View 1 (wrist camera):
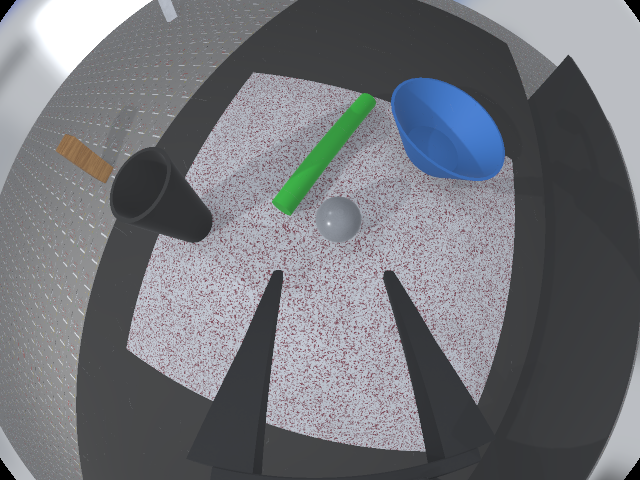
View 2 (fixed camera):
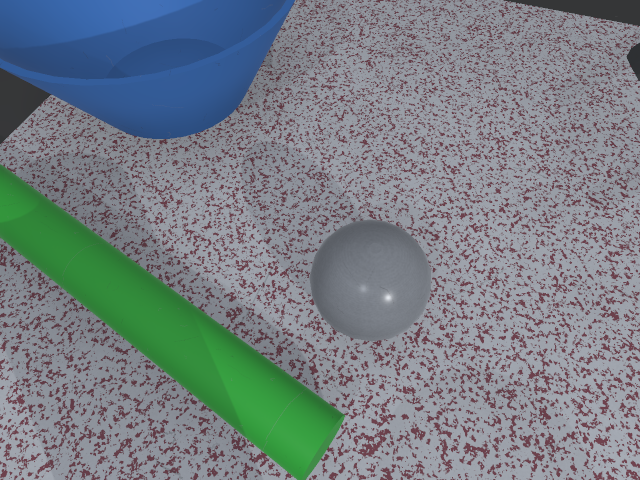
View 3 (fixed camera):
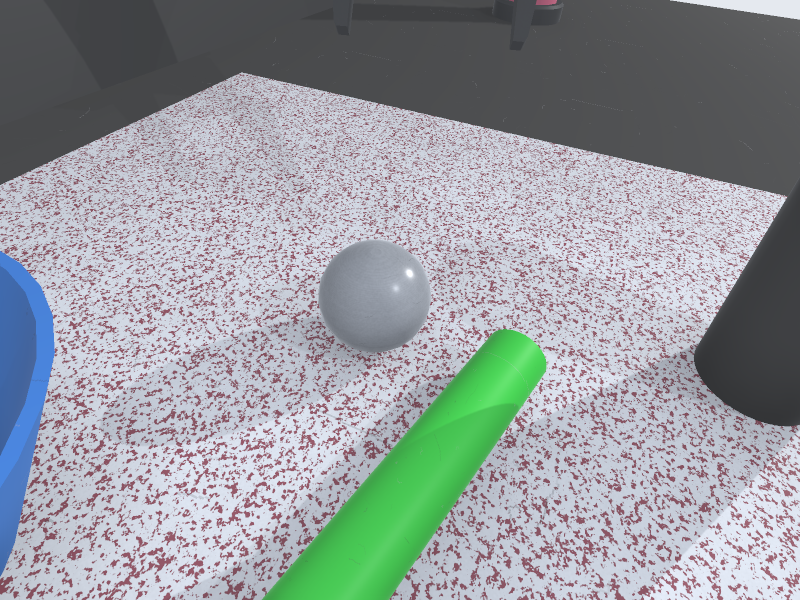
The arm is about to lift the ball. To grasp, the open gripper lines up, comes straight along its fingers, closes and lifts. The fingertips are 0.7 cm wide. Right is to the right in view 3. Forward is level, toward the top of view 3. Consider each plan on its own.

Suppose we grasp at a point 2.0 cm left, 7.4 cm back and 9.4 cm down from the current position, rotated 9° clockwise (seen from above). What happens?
It's held firmly, and lifts cleanly.

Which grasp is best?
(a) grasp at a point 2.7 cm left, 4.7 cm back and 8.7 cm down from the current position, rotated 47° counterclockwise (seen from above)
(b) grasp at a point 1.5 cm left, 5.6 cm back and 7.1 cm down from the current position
(b)

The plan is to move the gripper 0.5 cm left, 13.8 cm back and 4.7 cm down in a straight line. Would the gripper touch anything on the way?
No.

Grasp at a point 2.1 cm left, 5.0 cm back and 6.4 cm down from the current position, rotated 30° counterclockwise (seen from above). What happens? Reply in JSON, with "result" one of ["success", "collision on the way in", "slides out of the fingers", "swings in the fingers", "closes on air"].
{"result": "slides out of the fingers"}

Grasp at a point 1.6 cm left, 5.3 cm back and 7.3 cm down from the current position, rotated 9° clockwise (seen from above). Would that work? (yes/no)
yes

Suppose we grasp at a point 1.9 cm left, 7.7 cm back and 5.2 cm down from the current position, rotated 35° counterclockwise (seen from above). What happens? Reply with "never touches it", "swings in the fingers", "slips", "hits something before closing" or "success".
never touches it
